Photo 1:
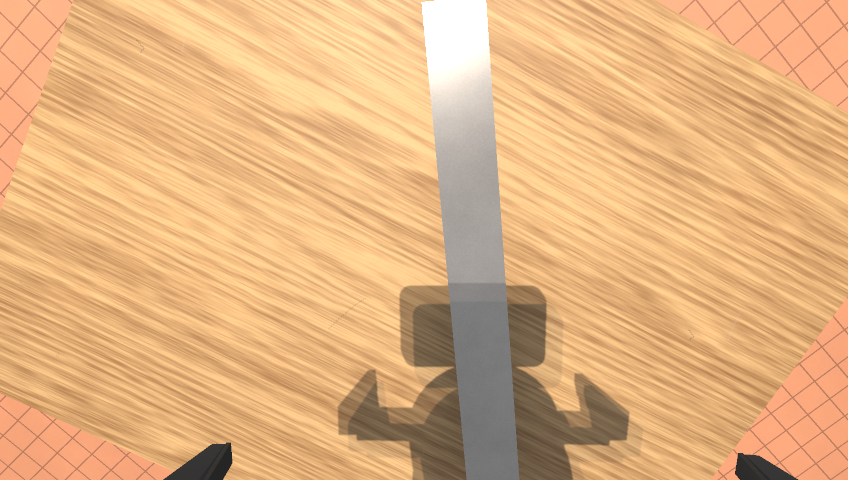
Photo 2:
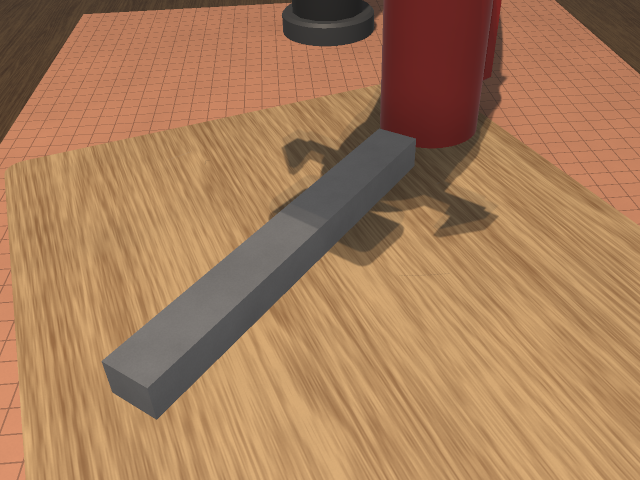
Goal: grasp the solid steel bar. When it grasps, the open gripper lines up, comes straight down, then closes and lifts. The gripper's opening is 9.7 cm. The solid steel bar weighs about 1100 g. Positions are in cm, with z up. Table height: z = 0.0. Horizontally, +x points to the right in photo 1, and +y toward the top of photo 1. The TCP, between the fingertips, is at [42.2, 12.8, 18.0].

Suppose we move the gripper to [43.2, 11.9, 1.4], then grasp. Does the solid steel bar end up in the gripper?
Yes
